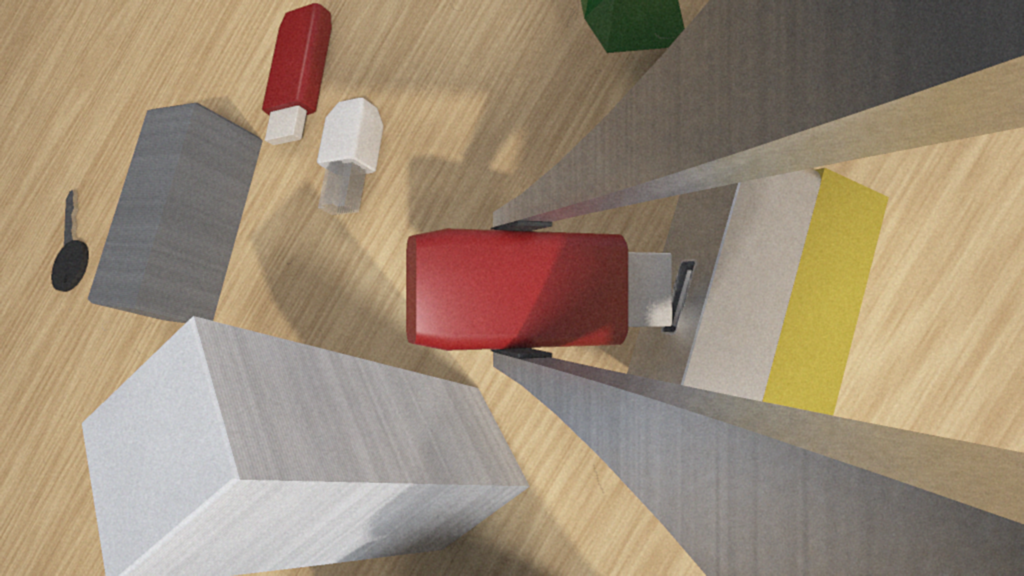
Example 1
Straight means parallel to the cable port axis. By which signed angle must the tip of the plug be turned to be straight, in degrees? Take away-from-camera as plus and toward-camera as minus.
-5°
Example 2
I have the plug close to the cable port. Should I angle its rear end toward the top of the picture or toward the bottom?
Top
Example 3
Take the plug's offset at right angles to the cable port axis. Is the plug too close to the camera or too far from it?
Too far
